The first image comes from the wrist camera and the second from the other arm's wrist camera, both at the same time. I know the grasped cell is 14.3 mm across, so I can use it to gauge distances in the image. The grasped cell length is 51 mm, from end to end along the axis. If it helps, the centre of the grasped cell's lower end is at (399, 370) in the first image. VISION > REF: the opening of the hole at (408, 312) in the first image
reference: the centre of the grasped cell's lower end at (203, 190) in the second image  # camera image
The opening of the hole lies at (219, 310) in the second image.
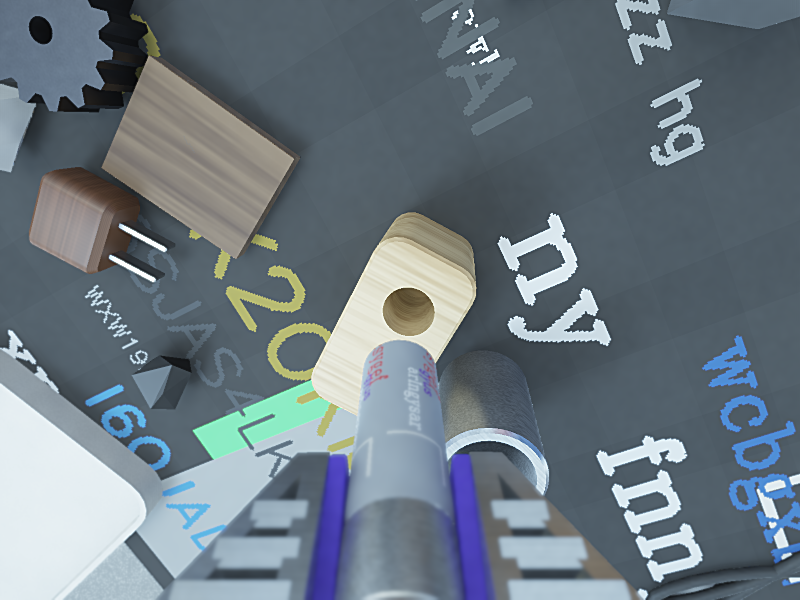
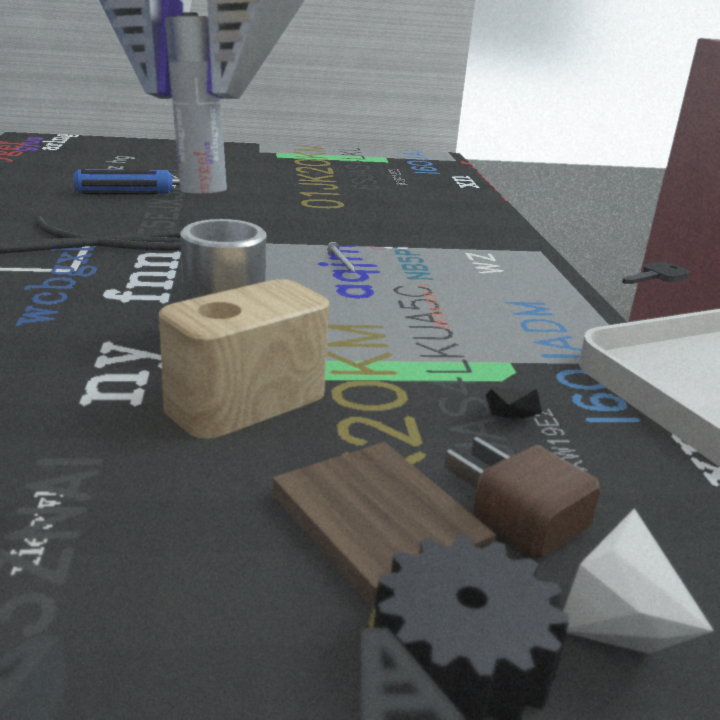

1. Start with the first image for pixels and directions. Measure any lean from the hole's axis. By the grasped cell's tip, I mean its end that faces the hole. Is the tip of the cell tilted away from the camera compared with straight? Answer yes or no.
no
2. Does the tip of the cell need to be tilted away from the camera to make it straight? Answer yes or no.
yes
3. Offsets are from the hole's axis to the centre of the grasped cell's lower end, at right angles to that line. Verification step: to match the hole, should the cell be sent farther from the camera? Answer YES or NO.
YES
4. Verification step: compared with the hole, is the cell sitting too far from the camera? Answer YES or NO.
NO
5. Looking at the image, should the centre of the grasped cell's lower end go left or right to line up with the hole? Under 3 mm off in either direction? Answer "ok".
ok
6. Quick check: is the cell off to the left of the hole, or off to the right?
It's off to the right.
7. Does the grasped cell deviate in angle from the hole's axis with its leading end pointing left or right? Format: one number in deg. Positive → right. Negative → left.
-8
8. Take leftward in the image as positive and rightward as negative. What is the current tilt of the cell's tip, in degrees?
8°
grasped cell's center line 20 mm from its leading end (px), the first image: (399, 440)
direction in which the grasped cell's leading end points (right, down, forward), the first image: [0.00, -0.42, 0.91]
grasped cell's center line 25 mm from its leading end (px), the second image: (197, 107)
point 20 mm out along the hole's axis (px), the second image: (219, 254)
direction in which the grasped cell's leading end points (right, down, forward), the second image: [0.01, 0.94, 0.34]
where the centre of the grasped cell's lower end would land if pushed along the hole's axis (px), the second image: (206, 313)
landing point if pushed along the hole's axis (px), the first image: (417, 297)
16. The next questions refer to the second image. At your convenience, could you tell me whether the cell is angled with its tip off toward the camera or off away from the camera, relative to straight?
Toward
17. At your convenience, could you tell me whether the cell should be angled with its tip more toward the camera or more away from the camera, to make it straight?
Away
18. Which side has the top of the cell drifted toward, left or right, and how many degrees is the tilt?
Left, 3°
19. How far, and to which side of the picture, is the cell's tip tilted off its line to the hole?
3° to the right
